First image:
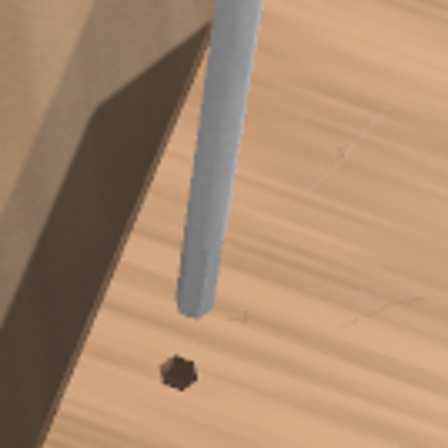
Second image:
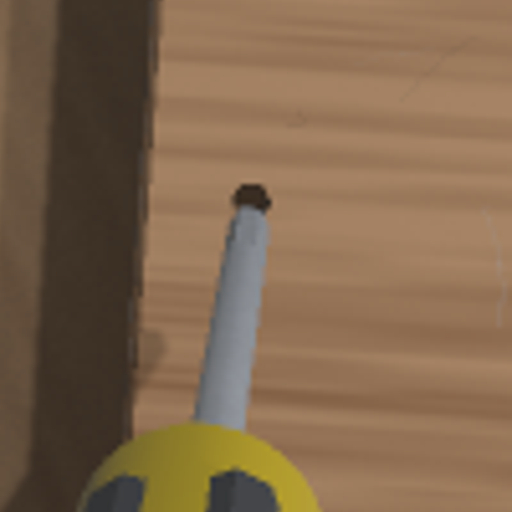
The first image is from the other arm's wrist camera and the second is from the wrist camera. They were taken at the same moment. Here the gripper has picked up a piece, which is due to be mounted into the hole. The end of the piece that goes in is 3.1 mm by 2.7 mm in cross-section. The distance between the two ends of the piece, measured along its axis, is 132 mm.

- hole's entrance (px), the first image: [178, 373]
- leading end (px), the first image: [193, 304]
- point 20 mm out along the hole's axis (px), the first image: [216, 246]
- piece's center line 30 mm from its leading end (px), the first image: [229, 67]
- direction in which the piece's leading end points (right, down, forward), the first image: [0.03, 0.38, 0.92]
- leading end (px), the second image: [249, 224]
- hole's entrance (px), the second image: [250, 202]
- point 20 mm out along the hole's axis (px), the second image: [260, 285]
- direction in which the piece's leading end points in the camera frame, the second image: [0.08, -0.13, 0.99]
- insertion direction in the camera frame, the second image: [0.00, -0.16, 0.99]
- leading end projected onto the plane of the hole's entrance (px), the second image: [245, 189]
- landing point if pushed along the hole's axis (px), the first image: [176, 360]
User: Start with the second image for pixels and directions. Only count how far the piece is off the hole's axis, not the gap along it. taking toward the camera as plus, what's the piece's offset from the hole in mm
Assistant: +1.1 mm
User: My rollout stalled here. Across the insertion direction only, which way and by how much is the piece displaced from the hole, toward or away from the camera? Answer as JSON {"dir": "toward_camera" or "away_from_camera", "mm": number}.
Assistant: {"dir": "toward_camera", "mm": 1.1}
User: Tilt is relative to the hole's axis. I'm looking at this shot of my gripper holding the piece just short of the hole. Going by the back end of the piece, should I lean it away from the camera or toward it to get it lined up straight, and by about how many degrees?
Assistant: Away from the camera, 2.1°
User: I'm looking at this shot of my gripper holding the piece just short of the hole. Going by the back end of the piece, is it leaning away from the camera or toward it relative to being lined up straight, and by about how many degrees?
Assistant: Toward the camera, 2.1°
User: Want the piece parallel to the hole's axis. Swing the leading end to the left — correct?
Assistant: yes
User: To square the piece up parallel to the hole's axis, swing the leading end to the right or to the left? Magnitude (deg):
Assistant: left, 4.4°
